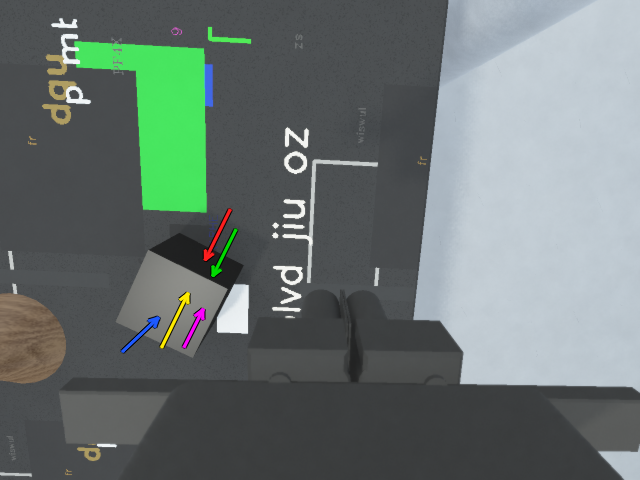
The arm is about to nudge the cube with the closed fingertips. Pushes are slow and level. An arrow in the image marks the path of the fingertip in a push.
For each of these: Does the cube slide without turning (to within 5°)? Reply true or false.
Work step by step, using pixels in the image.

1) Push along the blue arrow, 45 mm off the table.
Center of mass: [185, 291]
Path: [122, 351] to [157, 318]
The line of the push goes through the center of mass.
That leaves almost no lever to turn it.
Answer: true
